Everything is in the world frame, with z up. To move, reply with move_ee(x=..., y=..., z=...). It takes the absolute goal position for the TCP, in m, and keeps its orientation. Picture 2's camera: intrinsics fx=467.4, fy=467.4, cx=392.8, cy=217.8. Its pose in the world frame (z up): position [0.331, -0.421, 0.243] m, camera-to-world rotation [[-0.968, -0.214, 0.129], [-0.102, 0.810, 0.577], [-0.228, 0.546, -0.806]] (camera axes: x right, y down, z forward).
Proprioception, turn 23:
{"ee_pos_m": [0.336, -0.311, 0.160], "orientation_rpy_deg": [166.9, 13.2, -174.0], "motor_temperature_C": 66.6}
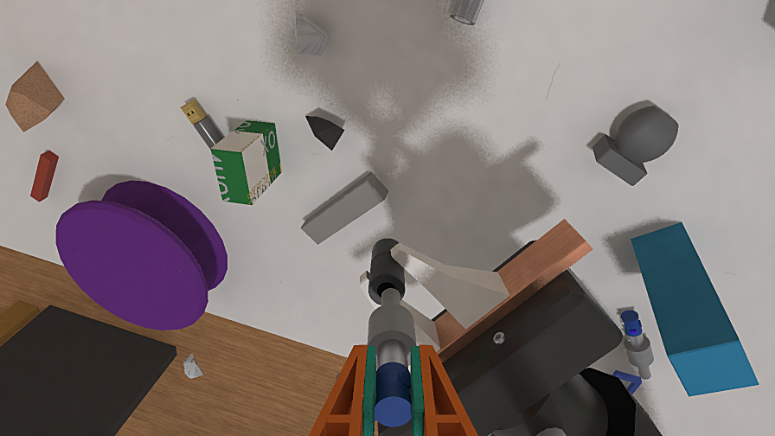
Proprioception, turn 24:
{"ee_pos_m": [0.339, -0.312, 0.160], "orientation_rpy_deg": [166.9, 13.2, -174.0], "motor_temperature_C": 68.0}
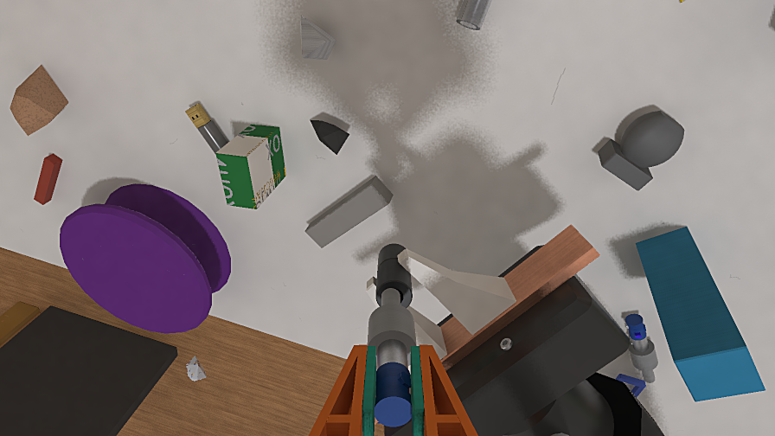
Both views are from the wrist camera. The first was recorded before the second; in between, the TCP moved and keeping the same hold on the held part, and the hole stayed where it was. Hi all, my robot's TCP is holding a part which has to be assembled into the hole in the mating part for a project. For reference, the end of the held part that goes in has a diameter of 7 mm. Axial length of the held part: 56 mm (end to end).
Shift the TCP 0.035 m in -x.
move_ee(x=0.304, y=-0.312, z=0.160)
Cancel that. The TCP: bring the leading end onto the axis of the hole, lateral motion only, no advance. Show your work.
Now at [0.339, -0.312, 0.160]
Move by [-0.001, 0.002, 0.000]
x: 0.339 - 0.001 = 0.338
y: -0.312 + 0.002 = -0.310
z: 0.160 + 0.000 = 0.160
Answer: move_ee(x=0.338, y=-0.310, z=0.160)
